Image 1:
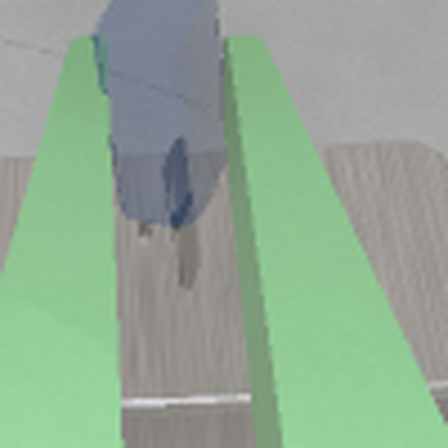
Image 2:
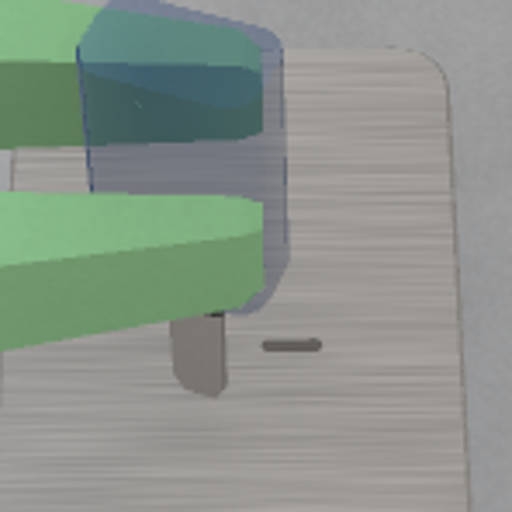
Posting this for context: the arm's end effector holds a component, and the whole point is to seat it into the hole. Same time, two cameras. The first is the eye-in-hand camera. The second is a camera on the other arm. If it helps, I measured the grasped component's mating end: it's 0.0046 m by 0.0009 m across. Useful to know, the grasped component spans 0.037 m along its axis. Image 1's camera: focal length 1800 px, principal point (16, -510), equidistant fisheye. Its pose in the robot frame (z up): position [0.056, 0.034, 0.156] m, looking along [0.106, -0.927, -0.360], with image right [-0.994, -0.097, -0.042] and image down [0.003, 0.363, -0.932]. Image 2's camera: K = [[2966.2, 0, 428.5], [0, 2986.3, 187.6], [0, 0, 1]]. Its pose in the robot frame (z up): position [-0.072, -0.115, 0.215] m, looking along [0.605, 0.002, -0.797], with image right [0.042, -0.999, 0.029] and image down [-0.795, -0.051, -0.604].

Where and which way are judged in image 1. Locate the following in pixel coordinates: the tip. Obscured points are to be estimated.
(191, 281)
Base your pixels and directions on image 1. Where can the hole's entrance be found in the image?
(145, 236)
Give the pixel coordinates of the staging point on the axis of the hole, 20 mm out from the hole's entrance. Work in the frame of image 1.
(145, 95)
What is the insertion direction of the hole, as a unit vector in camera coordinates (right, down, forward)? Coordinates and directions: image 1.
[0.04, 0.93, 0.36]
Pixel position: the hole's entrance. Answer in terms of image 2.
(292, 345)
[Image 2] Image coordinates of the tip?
(201, 391)
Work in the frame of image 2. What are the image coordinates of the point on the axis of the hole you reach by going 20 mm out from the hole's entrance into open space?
(290, 193)
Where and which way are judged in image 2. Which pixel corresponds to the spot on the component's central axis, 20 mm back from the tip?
(190, 218)
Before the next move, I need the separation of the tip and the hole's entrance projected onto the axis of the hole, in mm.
0.2 mm
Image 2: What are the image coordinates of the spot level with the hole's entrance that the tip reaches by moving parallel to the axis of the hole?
(201, 393)
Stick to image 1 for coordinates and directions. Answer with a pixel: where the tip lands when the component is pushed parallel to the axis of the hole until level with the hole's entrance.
(191, 283)
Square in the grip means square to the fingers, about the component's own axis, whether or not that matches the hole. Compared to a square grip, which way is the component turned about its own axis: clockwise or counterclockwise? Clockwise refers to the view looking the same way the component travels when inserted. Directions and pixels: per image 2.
clockwise
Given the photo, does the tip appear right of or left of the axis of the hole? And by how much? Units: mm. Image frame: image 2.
left, 7.3 mm
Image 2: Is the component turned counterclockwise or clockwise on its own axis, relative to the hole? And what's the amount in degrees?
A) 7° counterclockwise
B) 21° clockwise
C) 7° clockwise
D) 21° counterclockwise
B
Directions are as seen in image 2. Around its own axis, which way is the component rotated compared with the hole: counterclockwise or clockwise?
clockwise
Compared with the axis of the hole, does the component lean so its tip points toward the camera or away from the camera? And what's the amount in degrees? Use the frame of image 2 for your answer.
toward, 6°
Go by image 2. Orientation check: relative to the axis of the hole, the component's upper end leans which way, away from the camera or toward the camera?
away
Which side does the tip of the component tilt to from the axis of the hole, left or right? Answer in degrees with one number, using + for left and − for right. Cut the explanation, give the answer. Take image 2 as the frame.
0
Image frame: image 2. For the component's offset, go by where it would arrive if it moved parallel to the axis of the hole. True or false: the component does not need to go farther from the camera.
False
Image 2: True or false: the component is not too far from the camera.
True
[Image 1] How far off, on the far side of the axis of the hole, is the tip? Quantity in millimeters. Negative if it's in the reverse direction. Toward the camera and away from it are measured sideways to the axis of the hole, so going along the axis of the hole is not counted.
-6.9
